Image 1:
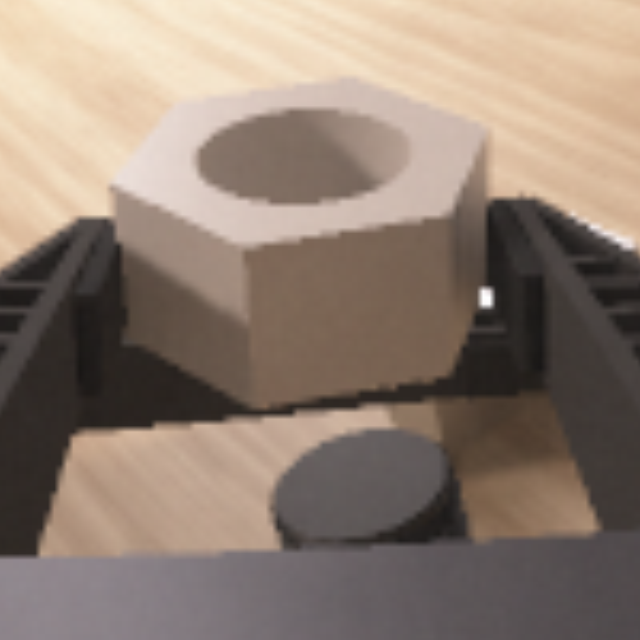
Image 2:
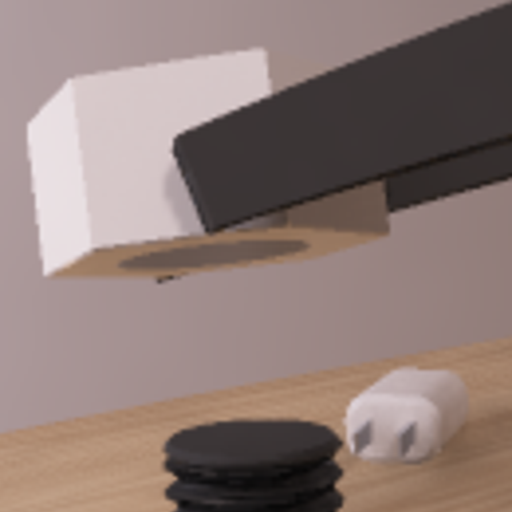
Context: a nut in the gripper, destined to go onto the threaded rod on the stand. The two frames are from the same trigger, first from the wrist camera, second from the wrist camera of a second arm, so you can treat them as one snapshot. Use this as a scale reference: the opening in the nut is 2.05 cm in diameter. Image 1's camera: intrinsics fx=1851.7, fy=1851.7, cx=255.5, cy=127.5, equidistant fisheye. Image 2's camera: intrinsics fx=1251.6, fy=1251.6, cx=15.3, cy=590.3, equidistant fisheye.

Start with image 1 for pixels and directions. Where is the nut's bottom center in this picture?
(311, 309)

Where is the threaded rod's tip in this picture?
(359, 482)

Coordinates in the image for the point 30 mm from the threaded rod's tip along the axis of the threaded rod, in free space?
(289, 235)

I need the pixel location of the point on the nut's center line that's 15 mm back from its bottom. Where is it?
(304, 173)

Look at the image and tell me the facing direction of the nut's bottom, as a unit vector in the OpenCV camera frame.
[0.06, 0.90, 0.42]

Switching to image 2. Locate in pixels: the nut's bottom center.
(214, 255)

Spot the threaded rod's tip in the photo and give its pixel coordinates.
(251, 436)

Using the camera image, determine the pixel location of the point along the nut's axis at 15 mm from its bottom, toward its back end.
(196, 117)

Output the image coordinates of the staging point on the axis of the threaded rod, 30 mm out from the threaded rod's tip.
(233, 156)

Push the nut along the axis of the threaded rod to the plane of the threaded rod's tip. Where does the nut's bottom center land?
(226, 438)

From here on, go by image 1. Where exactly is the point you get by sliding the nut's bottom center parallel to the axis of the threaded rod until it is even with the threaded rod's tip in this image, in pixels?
(355, 466)

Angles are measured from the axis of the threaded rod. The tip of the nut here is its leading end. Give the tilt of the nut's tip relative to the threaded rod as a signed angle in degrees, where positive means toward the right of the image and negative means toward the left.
-11°

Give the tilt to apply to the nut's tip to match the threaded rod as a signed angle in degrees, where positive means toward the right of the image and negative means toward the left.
+11°

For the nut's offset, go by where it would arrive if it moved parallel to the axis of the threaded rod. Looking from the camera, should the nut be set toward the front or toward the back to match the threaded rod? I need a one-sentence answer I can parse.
It should be set toward the front.

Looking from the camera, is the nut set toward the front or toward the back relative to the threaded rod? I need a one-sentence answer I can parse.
It is set toward the back.

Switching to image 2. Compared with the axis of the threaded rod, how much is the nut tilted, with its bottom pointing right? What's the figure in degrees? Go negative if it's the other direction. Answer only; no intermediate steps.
+3

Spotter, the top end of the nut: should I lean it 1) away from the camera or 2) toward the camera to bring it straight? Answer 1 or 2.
2

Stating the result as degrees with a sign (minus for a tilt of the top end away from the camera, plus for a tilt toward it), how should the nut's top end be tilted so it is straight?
+11°

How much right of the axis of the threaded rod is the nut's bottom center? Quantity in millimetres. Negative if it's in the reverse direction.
-3

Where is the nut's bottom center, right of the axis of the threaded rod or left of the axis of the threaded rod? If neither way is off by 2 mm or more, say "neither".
Left
